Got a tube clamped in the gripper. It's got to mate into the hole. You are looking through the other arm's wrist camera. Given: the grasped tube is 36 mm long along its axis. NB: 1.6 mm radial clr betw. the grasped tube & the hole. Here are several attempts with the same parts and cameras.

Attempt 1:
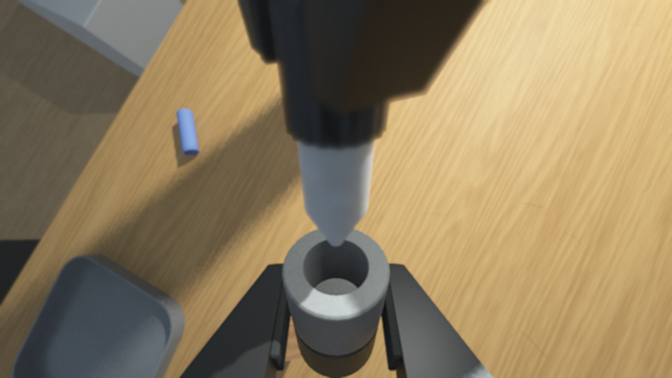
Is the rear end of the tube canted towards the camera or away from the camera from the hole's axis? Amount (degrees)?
0°
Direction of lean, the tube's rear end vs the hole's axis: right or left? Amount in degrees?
0°
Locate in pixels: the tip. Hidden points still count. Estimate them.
(336, 240)
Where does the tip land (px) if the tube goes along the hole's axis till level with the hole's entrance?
(336, 264)
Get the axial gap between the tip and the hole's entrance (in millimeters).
7 mm

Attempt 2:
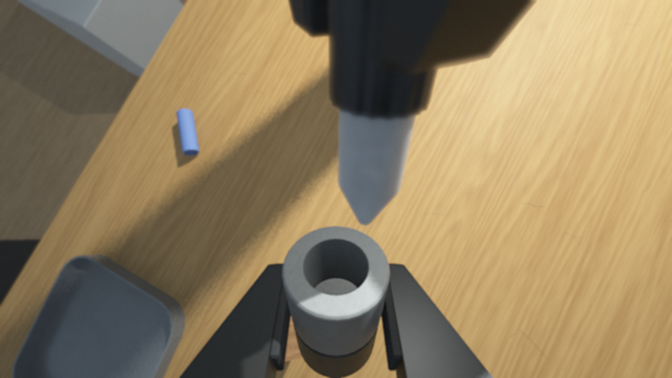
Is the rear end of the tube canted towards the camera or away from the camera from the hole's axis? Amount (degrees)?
Towards, 1°
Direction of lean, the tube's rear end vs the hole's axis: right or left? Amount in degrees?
Right, 1°
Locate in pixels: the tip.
(364, 220)
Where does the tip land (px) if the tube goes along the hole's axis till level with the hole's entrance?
(361, 252)
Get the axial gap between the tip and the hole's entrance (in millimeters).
10 mm

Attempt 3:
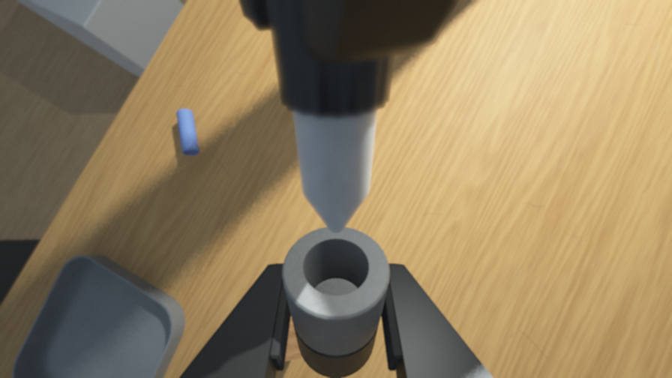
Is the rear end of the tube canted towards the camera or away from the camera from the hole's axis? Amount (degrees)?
0°
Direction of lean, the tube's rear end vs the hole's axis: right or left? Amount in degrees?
0°
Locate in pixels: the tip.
(336, 227)
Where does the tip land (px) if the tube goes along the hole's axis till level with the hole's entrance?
(336, 264)
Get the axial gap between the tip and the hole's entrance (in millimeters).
11 mm

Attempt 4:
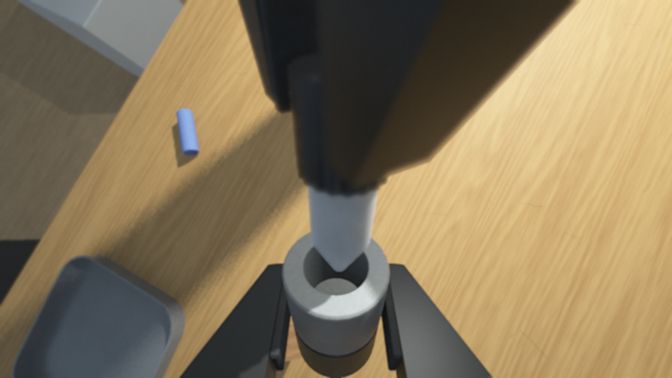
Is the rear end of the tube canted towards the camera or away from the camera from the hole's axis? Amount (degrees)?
0°
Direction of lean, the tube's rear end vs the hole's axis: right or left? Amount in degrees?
Right, 1°
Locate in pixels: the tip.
(339, 265)
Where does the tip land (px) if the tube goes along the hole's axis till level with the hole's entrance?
(339, 270)
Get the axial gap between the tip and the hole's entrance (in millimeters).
2 mm

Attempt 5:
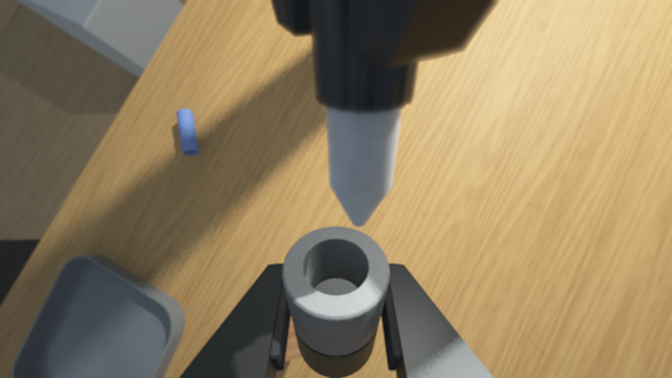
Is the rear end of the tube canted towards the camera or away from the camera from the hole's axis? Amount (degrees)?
Away, 3°
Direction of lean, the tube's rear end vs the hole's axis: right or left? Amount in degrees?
Left, 1°
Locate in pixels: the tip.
(358, 222)
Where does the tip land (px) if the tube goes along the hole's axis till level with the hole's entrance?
(356, 254)
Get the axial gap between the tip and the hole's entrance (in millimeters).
10 mm

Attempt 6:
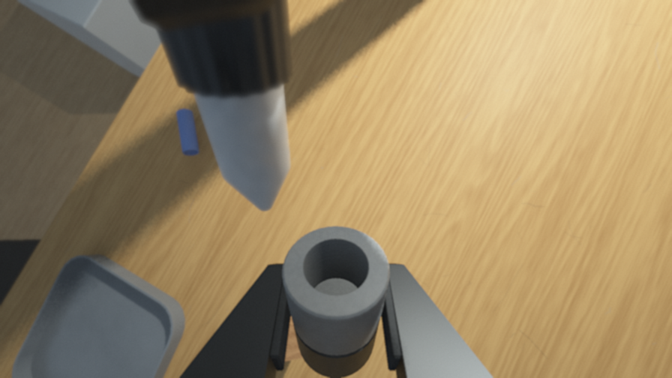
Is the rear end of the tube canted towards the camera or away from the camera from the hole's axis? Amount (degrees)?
Towards, 6°
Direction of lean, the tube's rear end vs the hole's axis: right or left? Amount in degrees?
Right, 2°
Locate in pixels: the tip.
(265, 205)
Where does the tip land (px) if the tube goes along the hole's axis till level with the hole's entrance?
(276, 252)
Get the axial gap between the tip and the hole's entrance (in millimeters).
14 mm

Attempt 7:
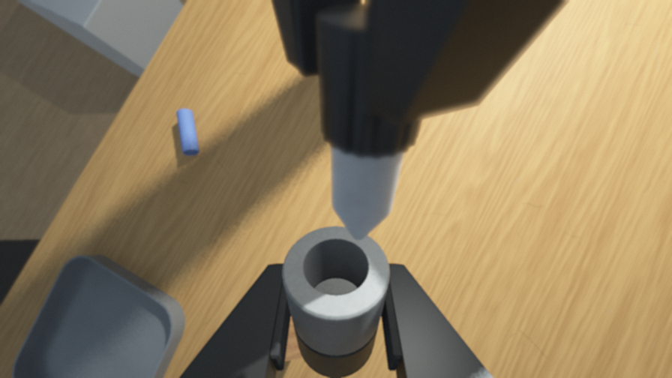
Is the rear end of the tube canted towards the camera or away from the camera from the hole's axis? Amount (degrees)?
Towards, 4°
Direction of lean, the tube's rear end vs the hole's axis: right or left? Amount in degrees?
0°
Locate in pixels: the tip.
(358, 234)
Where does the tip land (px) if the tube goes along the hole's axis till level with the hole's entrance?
(356, 254)
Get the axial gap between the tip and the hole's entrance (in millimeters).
6 mm

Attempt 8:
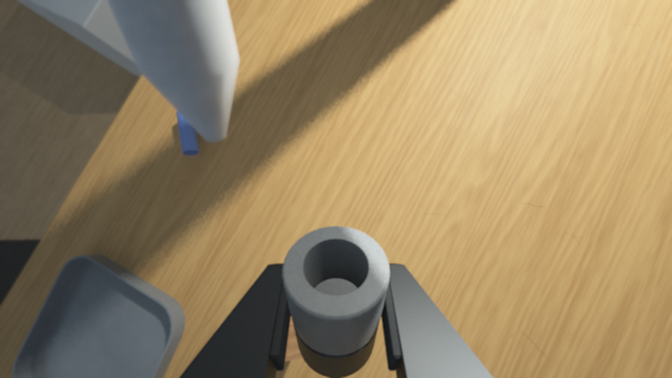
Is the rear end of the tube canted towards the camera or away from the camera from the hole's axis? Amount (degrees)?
0°
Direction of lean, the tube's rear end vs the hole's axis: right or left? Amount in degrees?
0°
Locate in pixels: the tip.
(215, 137)
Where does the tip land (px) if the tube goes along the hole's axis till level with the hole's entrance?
(256, 263)
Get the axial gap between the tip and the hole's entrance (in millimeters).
29 mm
